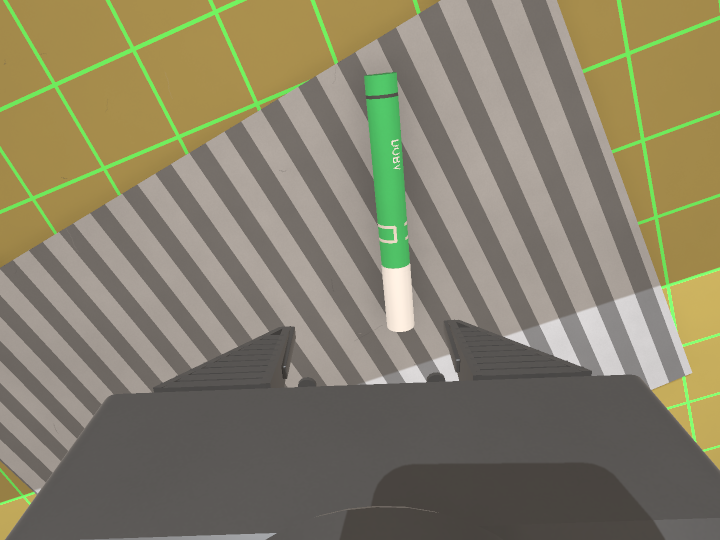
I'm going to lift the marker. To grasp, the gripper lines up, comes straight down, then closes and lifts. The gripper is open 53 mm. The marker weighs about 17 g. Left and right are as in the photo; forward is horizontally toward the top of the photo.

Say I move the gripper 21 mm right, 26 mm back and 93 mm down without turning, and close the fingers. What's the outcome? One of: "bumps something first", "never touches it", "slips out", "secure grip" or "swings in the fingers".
never touches it

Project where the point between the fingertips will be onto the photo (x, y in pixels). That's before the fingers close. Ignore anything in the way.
[404, 286]

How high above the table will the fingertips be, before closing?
23 mm
